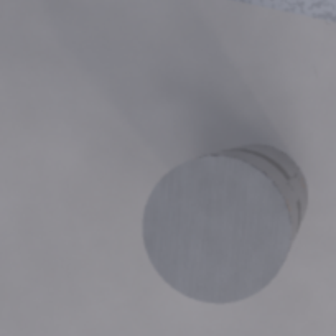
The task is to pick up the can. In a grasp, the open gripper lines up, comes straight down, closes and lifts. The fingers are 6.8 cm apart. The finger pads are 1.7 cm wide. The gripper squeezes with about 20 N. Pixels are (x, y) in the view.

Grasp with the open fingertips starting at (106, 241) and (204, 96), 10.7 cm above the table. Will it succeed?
No
